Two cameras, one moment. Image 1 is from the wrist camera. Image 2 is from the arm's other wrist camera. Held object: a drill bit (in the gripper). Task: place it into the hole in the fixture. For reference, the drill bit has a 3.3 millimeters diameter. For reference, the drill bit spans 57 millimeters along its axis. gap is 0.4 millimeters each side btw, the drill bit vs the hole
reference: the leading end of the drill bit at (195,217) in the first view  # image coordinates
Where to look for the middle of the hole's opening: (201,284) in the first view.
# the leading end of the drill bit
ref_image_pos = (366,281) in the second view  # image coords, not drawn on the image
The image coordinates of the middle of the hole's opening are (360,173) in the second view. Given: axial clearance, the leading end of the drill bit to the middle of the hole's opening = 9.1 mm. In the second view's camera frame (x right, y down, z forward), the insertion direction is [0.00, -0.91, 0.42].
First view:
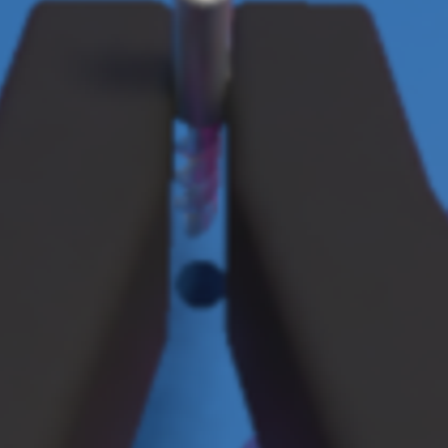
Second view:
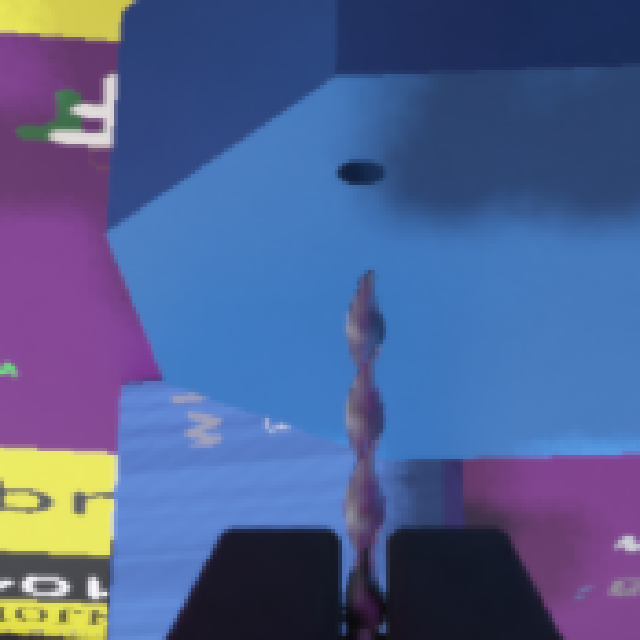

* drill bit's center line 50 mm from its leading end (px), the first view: (202,16)
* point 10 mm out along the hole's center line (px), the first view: (201,245)
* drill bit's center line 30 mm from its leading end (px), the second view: (364,614)
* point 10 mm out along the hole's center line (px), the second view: (360,277)
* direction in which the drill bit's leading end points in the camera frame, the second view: [0.01, -0.86, 0.50]
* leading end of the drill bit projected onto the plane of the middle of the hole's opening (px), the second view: (366,188)
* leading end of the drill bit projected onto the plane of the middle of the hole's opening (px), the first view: (195,254)
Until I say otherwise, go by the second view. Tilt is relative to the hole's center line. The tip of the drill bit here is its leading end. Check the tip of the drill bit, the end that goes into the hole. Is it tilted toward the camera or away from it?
Away from it
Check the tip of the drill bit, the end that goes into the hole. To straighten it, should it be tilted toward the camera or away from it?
Toward the camera
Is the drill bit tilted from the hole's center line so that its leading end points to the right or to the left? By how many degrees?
0°
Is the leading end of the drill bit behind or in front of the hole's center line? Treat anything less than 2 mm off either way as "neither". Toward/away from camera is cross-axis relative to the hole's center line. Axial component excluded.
behind
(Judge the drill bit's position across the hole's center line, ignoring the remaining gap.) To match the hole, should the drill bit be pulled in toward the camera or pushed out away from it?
Pulled in
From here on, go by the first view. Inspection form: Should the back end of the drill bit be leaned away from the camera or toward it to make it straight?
The back end should be leaned 5° away from the camera.
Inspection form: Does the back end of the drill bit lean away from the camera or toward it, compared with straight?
The back end leans 5° toward the camera.
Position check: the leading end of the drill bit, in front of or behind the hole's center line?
behind
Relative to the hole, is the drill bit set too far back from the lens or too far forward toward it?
Too far back from the lens, 2 mm.
